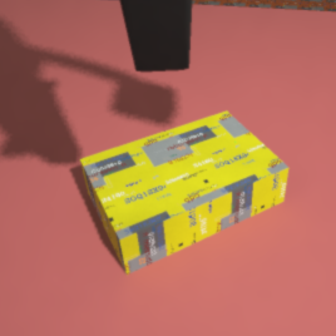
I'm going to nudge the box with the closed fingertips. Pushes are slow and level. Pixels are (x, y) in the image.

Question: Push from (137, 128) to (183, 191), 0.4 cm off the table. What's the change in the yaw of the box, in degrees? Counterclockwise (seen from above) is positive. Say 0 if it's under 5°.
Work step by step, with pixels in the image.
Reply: In the image, it goes mostly down.
The center of mass is at (184, 180). Projected to the push's height, it's at (184, 192).
The push's line passes through the center of mass.
Pushing down, through the center of mass, slides it with almost no turn.
Answer: 0
